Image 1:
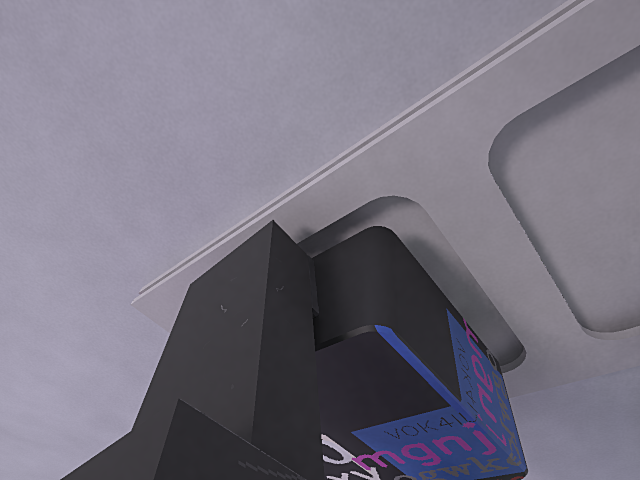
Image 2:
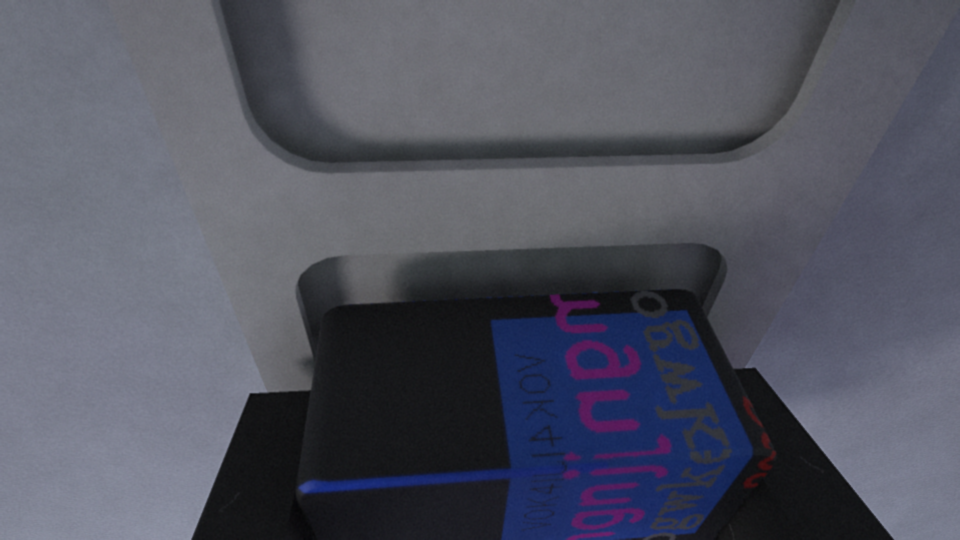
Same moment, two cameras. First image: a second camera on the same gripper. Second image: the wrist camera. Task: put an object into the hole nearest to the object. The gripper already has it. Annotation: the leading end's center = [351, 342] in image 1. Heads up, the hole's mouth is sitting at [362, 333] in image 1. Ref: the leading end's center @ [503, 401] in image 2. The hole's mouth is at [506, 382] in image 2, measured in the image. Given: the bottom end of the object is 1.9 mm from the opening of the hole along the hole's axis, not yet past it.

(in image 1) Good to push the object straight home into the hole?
Yes. It's lined up and straight, so slide it straight in.
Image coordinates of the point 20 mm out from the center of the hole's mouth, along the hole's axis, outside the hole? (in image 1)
[358, 407]
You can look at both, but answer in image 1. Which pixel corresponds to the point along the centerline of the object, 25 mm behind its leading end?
[343, 441]
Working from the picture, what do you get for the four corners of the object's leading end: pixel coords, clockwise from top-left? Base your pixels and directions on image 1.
[204, 317], [382, 220], [501, 367], [333, 416]
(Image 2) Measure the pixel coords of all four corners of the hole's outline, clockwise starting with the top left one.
[284, 257], [743, 241], [641, 458], [347, 477]
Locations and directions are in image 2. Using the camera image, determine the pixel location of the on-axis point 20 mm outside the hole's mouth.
[522, 495]
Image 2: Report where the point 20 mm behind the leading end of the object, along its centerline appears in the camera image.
[520, 517]
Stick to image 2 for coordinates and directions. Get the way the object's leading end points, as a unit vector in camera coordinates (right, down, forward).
[-0.09, -0.69, 0.72]
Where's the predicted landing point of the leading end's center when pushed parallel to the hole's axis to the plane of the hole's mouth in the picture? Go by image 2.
[502, 392]
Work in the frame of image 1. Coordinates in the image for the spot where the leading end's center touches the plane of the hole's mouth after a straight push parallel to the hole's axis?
[352, 336]
